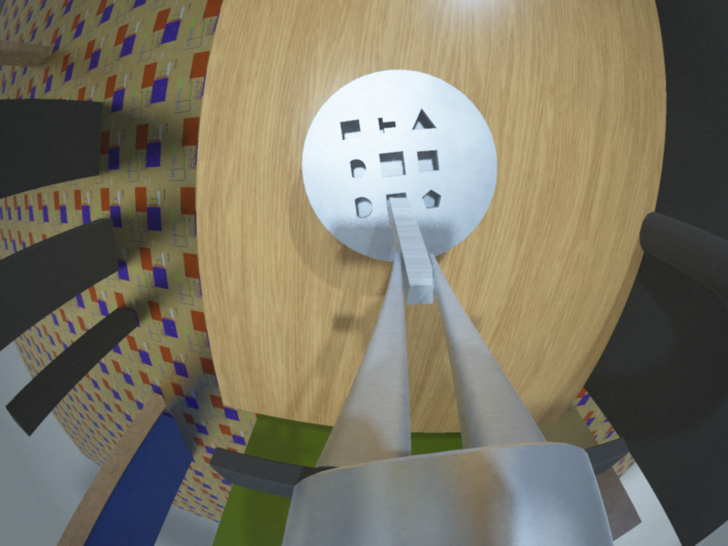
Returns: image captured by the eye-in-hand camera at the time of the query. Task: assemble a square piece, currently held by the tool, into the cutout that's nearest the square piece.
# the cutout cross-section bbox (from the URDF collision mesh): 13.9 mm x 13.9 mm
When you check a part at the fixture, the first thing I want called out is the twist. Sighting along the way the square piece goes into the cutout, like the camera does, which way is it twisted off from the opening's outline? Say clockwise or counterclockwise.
clockwise

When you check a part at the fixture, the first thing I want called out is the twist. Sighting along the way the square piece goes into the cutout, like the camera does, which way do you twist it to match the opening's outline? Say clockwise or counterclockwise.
counterclockwise

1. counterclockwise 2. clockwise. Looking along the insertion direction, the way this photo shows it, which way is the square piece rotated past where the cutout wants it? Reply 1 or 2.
2

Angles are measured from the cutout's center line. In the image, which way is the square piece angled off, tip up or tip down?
Tip up

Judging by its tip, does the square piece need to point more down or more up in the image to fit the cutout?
down

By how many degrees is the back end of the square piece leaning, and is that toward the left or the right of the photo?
3°, toward the right.
